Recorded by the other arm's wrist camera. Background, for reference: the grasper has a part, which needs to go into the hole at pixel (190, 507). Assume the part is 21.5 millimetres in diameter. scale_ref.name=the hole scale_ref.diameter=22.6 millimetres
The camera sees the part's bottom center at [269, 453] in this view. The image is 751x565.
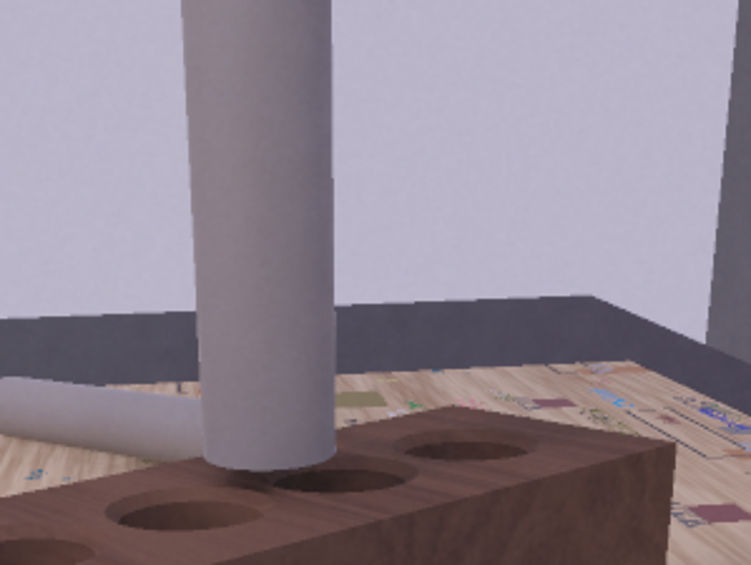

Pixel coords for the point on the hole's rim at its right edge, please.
[263, 504]

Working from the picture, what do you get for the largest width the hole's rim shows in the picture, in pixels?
146

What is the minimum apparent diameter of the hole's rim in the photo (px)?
37

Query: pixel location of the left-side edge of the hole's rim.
[117, 510]

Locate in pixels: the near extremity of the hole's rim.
[188, 527]

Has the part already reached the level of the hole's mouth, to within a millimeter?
No

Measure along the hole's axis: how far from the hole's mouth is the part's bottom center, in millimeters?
4.5 mm

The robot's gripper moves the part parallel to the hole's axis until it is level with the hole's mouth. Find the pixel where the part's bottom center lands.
[270, 480]

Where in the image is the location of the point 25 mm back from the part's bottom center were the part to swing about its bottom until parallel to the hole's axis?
[265, 293]

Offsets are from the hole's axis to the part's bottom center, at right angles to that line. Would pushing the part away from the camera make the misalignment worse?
Yes
